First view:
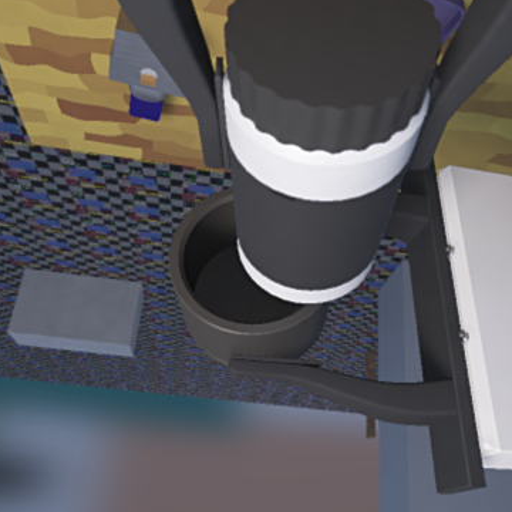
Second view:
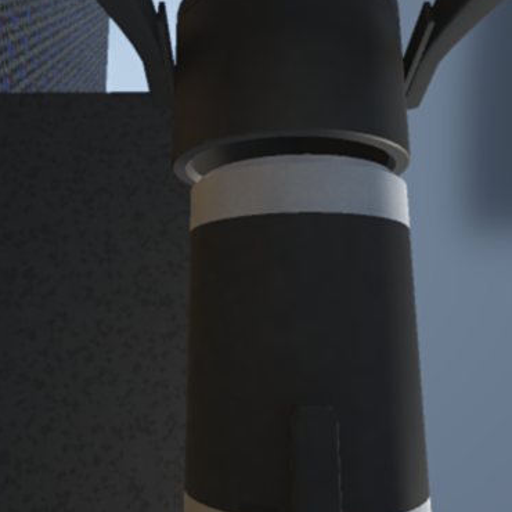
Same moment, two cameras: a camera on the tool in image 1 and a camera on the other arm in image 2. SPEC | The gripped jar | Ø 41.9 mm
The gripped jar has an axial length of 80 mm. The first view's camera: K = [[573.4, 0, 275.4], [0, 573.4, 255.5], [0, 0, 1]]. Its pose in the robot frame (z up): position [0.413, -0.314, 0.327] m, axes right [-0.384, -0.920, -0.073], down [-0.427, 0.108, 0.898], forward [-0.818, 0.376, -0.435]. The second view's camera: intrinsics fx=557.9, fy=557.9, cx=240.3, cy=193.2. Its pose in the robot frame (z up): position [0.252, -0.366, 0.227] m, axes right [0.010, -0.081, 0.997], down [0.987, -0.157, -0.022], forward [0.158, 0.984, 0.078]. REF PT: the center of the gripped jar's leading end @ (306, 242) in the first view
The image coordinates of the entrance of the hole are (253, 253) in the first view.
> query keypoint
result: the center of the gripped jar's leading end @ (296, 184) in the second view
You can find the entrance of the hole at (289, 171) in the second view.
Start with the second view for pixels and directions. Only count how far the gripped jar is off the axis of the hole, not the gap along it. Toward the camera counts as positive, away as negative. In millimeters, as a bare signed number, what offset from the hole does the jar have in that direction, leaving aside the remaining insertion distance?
16.2
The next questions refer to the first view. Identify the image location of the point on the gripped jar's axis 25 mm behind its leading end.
(312, 196)
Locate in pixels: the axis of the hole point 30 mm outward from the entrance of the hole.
(251, 201)
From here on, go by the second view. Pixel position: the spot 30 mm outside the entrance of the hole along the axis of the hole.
(292, 303)
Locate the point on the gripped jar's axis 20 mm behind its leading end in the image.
(299, 285)
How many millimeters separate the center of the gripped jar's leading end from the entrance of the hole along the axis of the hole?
7.4 mm
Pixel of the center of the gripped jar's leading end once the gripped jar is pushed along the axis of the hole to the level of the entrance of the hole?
(295, 148)
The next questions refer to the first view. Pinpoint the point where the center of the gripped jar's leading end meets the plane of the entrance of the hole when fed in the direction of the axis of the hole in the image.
(305, 254)
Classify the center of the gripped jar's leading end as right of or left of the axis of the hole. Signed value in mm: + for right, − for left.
+16.3
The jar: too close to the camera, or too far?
Too far
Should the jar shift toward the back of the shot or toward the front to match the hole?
Toward the front
